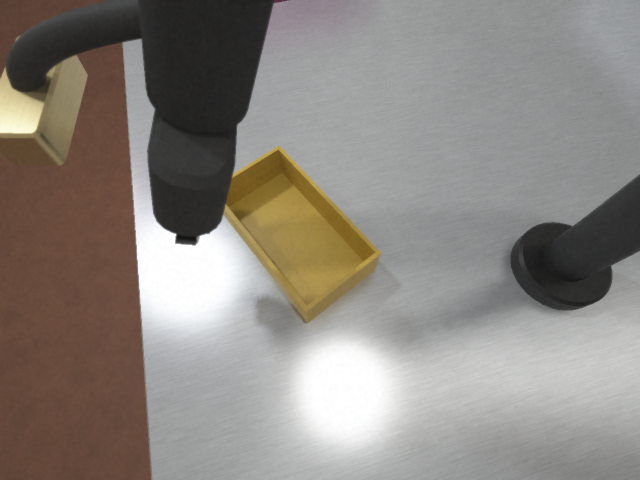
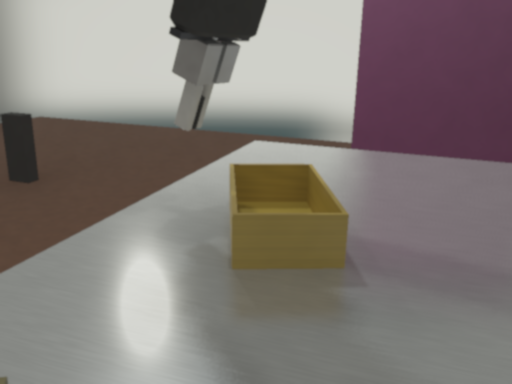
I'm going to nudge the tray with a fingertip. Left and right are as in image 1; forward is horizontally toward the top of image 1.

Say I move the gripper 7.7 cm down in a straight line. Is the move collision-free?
Yes.
